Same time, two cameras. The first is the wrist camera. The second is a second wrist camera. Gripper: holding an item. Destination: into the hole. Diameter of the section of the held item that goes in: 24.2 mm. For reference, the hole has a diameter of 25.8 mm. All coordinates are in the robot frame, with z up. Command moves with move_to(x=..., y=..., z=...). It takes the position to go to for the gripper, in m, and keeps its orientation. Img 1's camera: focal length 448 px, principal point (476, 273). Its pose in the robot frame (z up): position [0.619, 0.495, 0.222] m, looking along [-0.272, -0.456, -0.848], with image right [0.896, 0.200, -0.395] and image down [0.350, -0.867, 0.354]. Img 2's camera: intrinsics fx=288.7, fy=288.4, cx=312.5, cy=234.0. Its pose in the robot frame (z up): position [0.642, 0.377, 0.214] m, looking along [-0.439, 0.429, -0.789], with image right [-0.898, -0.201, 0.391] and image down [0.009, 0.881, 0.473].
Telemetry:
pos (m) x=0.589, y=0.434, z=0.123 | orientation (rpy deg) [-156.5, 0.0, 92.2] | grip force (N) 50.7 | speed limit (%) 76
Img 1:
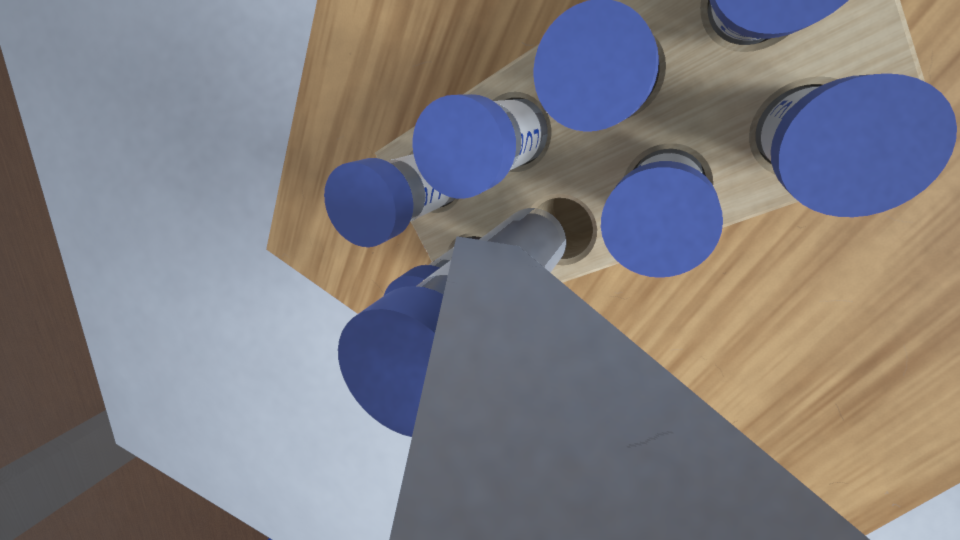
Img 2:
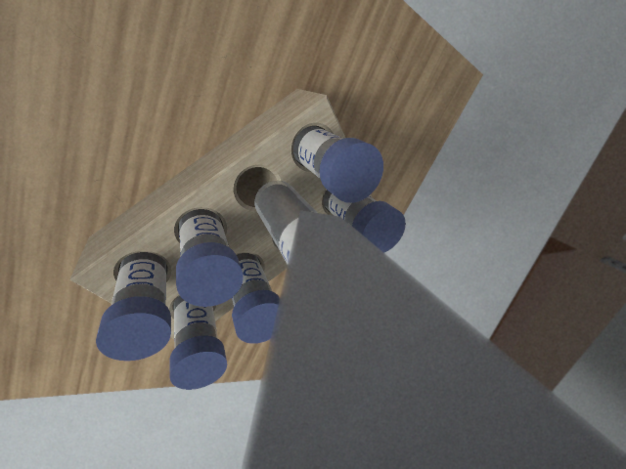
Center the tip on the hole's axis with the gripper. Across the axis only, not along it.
move_to(x=0.594, y=0.434, z=0.123)
